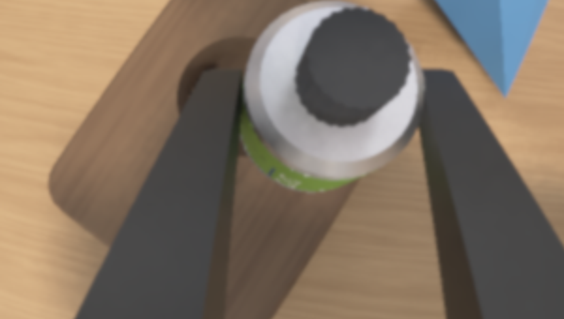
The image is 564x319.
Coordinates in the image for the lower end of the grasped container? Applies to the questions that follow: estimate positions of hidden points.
[309, 122]
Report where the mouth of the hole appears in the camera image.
[237, 95]
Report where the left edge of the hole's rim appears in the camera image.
[176, 94]
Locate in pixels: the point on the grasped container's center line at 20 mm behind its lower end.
[328, 97]
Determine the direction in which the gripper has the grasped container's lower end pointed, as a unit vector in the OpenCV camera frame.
[-0.15, 0.35, 0.93]
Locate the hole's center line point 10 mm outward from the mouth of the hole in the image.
[232, 83]
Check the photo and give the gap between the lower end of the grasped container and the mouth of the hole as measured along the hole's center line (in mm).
20.4
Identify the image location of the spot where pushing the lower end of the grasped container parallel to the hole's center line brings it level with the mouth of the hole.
[308, 140]
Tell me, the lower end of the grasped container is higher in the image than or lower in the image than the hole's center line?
lower
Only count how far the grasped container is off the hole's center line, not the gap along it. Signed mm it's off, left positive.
-16.7 mm
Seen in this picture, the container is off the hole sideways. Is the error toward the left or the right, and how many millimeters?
Toward the right, 16.7 mm
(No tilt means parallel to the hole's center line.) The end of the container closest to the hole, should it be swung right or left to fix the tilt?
It should be swung right.
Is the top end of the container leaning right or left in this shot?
Right.
